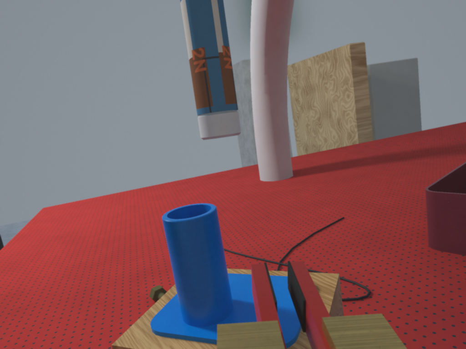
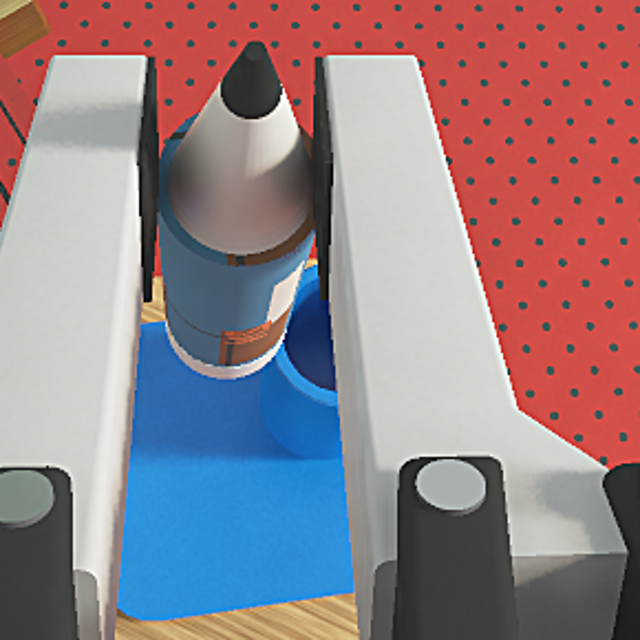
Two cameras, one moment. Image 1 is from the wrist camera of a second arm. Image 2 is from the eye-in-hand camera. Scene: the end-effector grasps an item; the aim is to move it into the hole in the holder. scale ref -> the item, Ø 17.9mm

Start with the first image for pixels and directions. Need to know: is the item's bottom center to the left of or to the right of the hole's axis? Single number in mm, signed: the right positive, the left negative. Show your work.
Bottom at x=221, y=137, hole at x=189, y=211
Gap along the axis ≈ 32.3 mm
Pushed straight in, it lands at x=232, y=207
Its miss has a component of 43.5 px to the right
Scale that way ≈ 2.17 px/mm
Offset = 43.5 / 2.17 = 20.0 mm
Answer: 20.0
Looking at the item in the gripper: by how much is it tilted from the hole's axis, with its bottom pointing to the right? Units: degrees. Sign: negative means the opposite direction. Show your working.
Bottom at x=221, y=137
50 mm back along its center line: x=204, y=19
If it were straight, that would be at x=201, y=17
The difference has a component of 2.6 px to the right
At about 2.4 px/mm, that's 2.6 / 2.4 = 1.1 mm
Its tail end leans asin(1.1 / 50) = 1° that way, so its bottom points to the left
Answer: -1
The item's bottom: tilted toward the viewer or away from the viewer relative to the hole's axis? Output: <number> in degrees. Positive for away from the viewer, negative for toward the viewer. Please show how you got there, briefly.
If it were straight, the item would be seen about 85° from end-on
It's seen about 89° from end-on
Its tail end leans 89 - 85 = 4° away from the viewer, so its bottom points toward the viewer
Answer: -4
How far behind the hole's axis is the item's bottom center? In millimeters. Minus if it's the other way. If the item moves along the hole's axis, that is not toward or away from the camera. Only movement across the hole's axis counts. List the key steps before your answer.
The first image: bottom at x=221, y=137, hole at x=189, y=211
The second image: bottom at x=226, y=319, hole at x=343, y=331
Let g be the gap along the axis, d the offset away from the first image's camera, and s the offset to the right in the first image
s ≈ 20.0 mm
In the first image it looks 29.1 mm out along the axis: 0.96 g + 0.26 d - 0.02 s = 29.1
In the second image it looks -17.1 mm across the axis (right is positive): 0.81 d - 0.59 s = -17.1
Solving: g = 32.5 mm, d = -6.5 mm
Answer: -6.5
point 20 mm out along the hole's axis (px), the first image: x=181, y=170
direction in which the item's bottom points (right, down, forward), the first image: [0.14, 0.98, 0.13]
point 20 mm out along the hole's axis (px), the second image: x=353, y=299
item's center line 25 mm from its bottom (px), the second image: x=230, y=281
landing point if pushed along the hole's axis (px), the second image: x=225, y=369
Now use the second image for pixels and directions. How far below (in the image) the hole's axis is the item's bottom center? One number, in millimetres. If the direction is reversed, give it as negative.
7.1
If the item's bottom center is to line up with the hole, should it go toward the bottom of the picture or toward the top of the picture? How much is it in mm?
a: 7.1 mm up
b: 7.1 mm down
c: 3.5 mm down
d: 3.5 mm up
a
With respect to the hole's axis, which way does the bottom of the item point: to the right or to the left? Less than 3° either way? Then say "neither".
neither
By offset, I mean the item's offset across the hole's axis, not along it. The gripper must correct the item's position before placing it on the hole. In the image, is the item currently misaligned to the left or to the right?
To the left
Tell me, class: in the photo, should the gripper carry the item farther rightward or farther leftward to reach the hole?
It should carry it farther rightward.
